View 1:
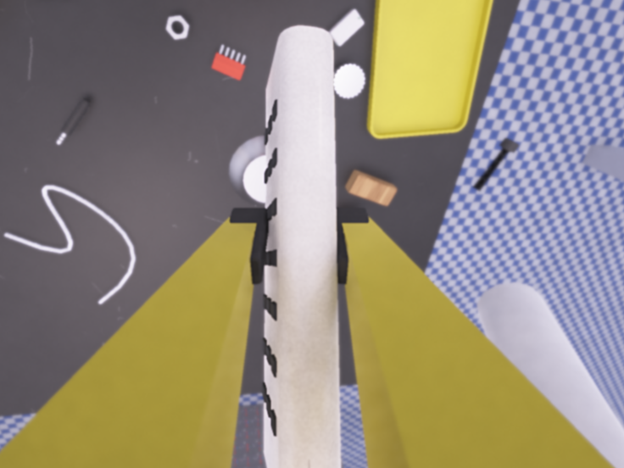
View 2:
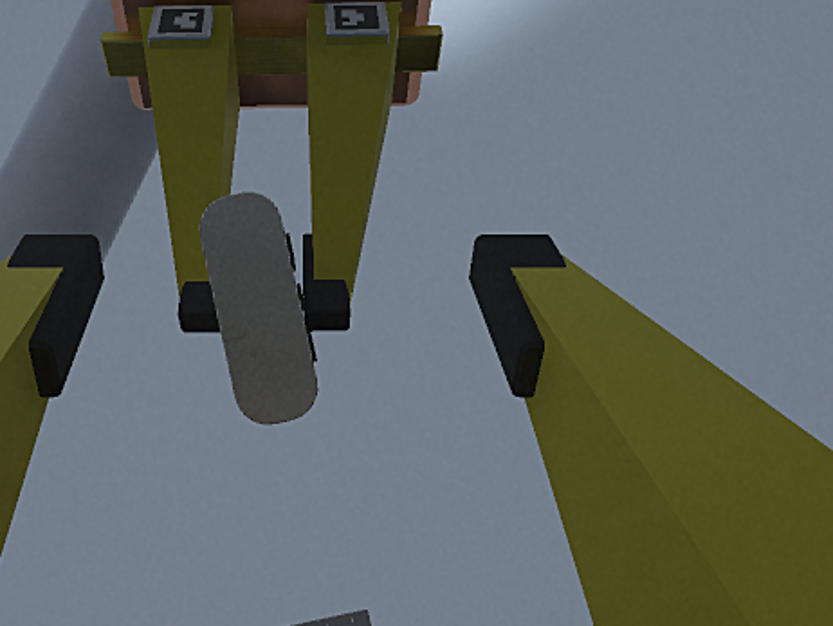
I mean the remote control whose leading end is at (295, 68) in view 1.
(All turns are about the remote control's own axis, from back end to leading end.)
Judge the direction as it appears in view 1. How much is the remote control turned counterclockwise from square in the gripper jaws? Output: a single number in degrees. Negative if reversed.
-11.8
